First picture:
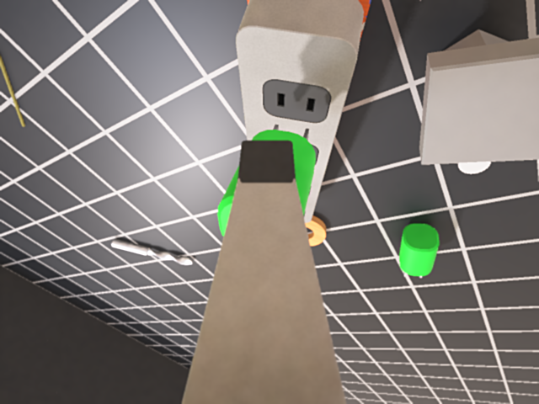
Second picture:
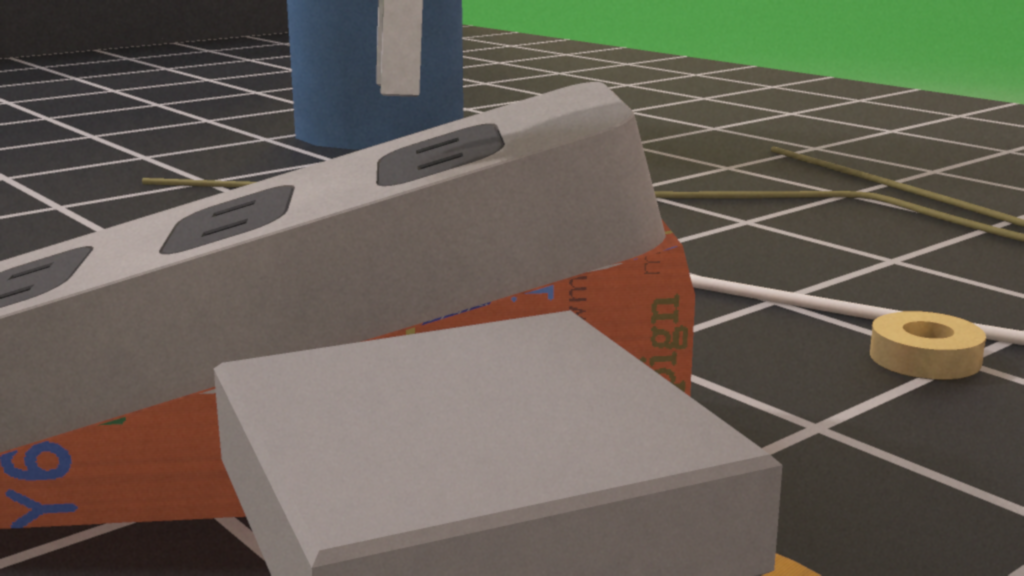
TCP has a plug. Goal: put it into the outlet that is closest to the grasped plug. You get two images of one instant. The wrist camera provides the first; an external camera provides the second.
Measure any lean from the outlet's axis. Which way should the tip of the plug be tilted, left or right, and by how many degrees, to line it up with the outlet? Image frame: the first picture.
Left, 4 degrees
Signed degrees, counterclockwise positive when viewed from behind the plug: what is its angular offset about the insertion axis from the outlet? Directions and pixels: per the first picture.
+4
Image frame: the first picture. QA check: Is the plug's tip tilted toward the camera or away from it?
The tip is tilted 20° away from the camera.
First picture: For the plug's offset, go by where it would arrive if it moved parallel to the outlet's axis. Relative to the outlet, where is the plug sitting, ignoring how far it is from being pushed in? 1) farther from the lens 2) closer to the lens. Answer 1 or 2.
1
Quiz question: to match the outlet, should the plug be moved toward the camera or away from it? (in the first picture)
Toward it
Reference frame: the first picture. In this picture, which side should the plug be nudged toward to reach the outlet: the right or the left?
It should be nudged toward the left.
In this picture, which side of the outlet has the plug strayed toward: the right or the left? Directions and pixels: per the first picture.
It has strayed toward the right.
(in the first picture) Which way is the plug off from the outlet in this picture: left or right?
right
